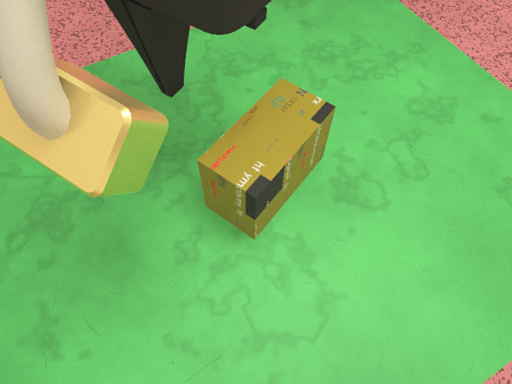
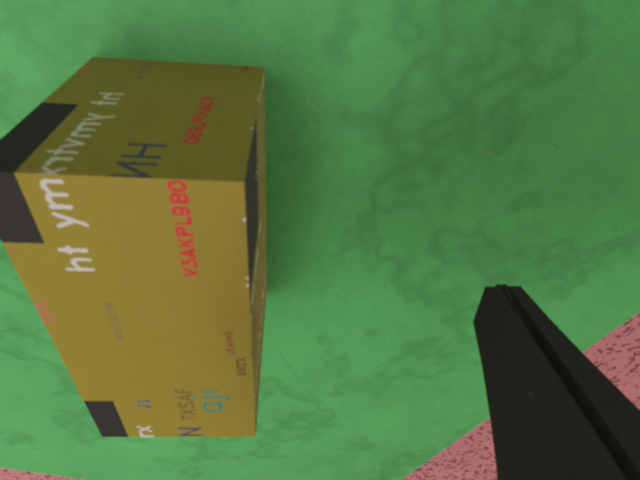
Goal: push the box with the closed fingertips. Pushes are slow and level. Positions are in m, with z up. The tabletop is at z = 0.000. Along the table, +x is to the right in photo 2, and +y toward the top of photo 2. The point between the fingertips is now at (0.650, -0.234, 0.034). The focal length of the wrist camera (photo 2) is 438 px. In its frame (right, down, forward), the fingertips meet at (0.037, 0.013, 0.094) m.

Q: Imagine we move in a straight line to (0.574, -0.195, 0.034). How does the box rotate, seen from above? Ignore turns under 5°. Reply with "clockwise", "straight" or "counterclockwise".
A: counterclockwise

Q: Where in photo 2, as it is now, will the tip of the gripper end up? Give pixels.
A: (66, 147)

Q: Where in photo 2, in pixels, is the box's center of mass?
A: (179, 259)

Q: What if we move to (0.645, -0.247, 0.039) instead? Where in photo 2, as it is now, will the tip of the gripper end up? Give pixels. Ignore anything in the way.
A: (462, 358)

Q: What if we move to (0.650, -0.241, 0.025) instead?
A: (473, 294)
